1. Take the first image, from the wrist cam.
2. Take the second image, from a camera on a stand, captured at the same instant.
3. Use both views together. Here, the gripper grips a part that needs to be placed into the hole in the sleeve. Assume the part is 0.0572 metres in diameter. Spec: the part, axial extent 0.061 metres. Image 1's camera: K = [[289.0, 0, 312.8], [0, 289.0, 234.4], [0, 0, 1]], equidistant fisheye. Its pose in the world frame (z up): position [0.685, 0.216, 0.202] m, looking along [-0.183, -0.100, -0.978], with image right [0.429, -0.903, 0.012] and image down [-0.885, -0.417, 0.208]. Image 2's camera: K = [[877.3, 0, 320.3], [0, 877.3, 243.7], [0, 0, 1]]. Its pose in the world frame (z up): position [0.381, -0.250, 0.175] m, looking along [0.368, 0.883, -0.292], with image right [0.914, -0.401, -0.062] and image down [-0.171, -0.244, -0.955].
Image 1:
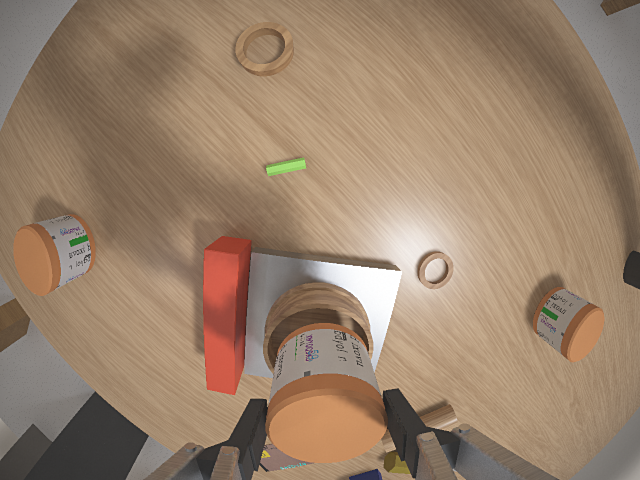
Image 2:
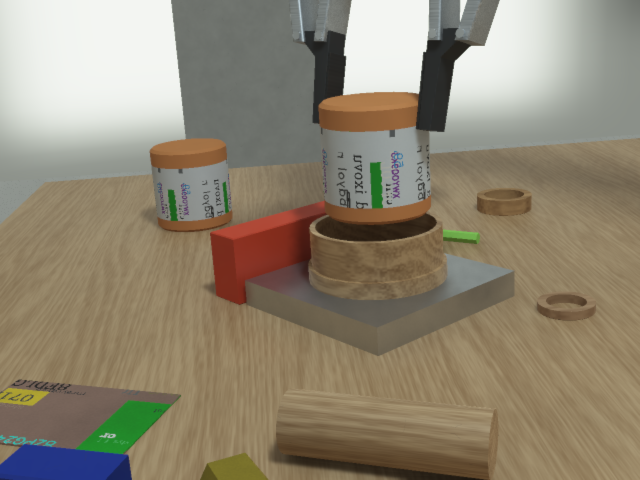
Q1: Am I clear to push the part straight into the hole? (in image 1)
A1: Yes. It's lined up and straight, so slide it straight in.
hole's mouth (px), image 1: (318, 352)
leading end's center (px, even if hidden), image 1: (322, 359)
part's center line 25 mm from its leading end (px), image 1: (324, 385)
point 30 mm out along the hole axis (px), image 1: (319, 382)
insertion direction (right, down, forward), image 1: [-0.01, -0.21, 0.98]
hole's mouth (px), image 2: (375, 223)
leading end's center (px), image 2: (377, 211)
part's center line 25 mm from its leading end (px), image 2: (375, 165)
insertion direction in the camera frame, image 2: [0.06, 0.95, 0.29]
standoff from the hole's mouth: 7 mm
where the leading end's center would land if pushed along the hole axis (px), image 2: (378, 224)
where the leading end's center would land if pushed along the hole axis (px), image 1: (321, 353)
